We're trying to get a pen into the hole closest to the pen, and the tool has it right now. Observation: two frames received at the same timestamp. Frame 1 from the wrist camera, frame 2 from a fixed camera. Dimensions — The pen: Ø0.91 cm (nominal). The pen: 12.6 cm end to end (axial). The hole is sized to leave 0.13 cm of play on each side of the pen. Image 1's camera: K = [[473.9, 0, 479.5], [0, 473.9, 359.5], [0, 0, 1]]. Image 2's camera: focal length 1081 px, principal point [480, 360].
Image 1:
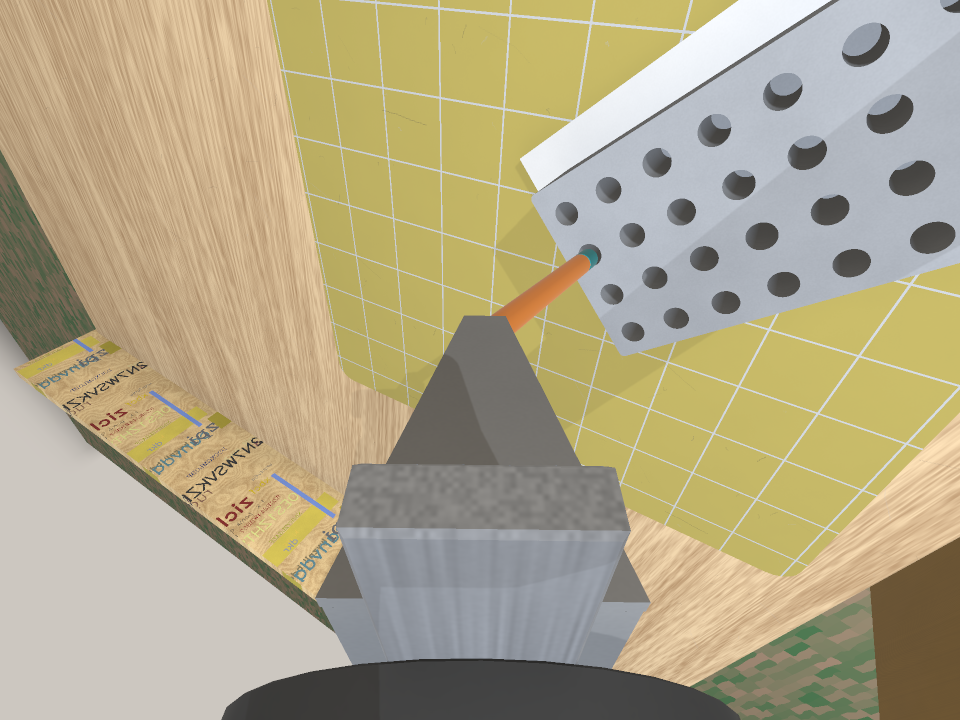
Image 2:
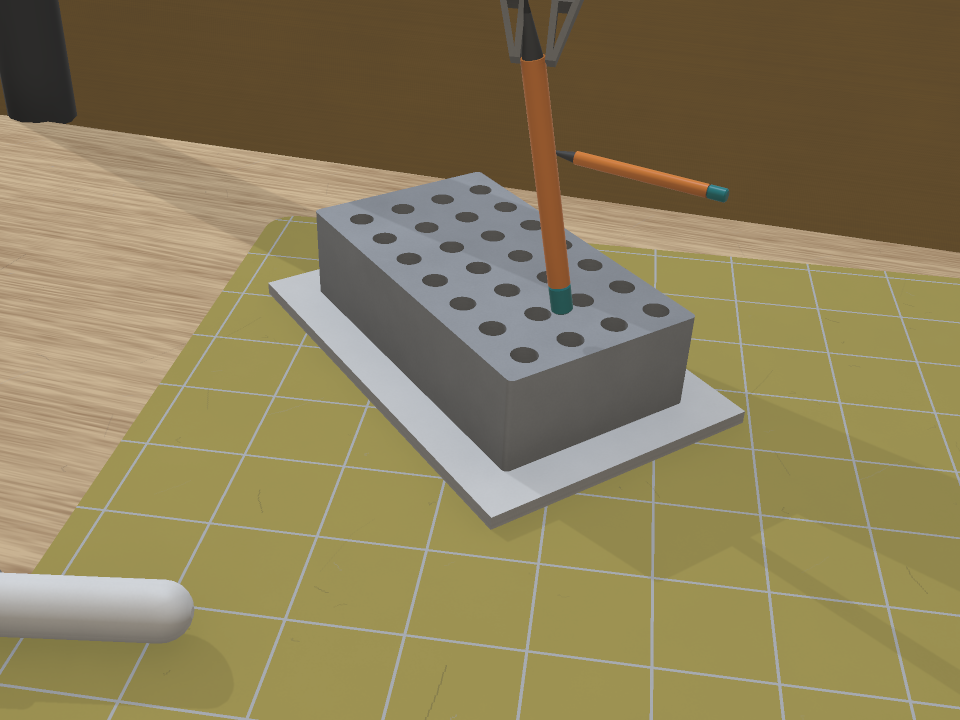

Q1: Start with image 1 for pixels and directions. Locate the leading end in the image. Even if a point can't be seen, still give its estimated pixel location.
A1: [588, 257]
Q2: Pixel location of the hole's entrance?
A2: [589, 255]
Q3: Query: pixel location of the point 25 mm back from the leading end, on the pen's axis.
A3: [571, 271]
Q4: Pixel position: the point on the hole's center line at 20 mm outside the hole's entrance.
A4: [575, 272]
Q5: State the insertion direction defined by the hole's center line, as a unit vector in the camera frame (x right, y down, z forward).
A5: [0.49, -0.54, 0.68]
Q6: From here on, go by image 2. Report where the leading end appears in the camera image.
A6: [562, 310]
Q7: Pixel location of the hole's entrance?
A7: [570, 339]
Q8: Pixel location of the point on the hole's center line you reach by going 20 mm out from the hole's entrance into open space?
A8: [574, 297]
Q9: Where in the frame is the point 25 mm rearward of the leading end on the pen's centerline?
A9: [555, 256]
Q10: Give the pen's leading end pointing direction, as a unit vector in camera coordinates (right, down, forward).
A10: [0.14, 0.83, 0.53]
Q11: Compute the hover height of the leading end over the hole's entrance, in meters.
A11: 0.0116
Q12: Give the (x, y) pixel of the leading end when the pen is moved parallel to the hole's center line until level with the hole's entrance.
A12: [560, 334]
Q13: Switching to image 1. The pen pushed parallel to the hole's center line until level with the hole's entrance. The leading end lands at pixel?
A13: [597, 248]
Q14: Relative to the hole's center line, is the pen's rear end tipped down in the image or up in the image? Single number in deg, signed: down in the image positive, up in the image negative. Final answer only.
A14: -10
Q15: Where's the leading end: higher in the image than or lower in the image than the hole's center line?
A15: Higher
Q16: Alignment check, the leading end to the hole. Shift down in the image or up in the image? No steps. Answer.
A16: Down
